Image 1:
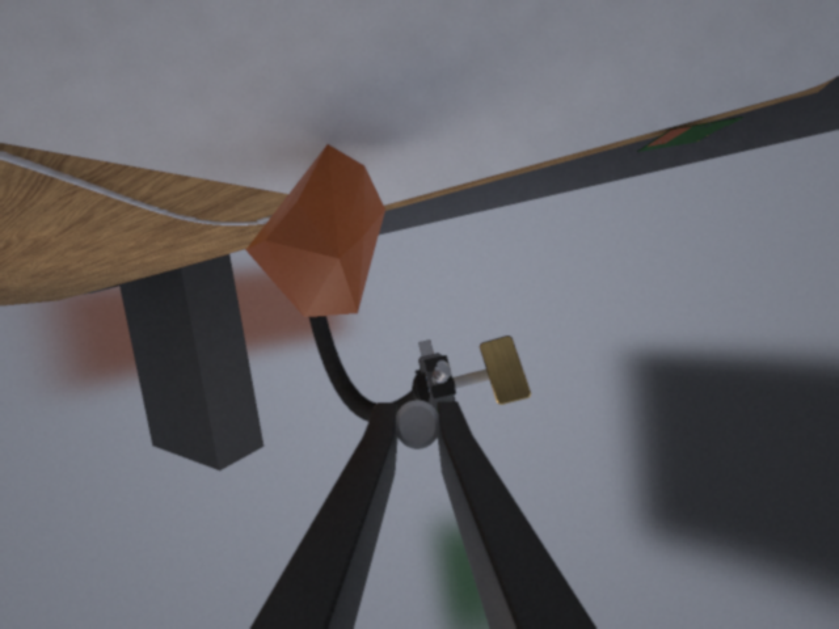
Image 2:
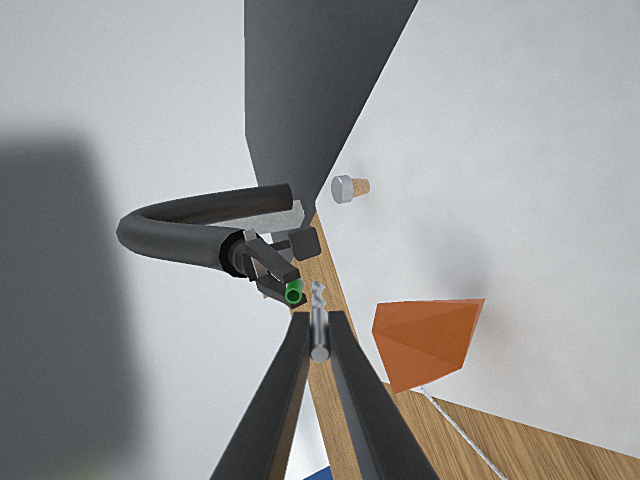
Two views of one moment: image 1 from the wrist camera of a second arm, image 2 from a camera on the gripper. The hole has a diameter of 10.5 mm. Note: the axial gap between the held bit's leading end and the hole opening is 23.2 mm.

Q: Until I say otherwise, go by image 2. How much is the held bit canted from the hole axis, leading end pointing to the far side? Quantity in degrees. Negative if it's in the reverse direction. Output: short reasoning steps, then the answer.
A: If it were straight, the held bit would be seen about 24° from end-on
It's seen about 23° from end-on
Its tail end leans 24 - 23 = 1° to the near side, so its leading end points to the far side
So: 1
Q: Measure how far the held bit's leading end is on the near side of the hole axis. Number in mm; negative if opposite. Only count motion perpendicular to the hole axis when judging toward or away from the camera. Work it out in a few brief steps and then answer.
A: Leading end at (318, 285), hole at (293, 295)
Gap along the axis ≈ 23.2 mm
Pushed straight in, it lands at (317, 273)
Its miss has a component of 23.9 px to the near side
Scale that way ≈ 1.13 px/mm
Offset = 23.9 / 1.13 = 21.2 mm
So: 21.2
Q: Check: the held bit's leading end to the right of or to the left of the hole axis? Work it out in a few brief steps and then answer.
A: Leading end at (318, 285), hole at (293, 295)
Gap along the axis ≈ 23.2 mm
Pushed straight in, it lands at (317, 273)
Its miss has a component of 22.8 px right
Scale that way ≈ 1.21 px/mm
Offset = 22.8 / 1.21 = 18.8 mm
So: right
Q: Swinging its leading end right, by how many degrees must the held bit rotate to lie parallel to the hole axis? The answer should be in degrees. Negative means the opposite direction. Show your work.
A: Leading end at (318, 285)
50 mm back along its center line: (319, 321)
If it were straight, that would be at (320, 323)
The difference has a component of 1.4 px left
At about 1.85 px/mm, that's 1.4 / 1.85 = 0.8 mm
Its tail end leans asin(0.8 / 50) = 1° that way, so its leading end points right
So: -1
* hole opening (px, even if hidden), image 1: (417, 420)
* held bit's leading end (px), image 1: (444, 368)
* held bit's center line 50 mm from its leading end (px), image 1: (440, 376)
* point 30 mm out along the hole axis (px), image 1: (417, 417)
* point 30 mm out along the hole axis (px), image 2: (290, 314)
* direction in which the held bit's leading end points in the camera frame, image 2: [0.01, -0.19, 0.98]
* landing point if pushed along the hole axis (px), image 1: (448, 364)
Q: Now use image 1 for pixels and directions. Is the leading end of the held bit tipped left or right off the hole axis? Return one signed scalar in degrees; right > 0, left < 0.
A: -1
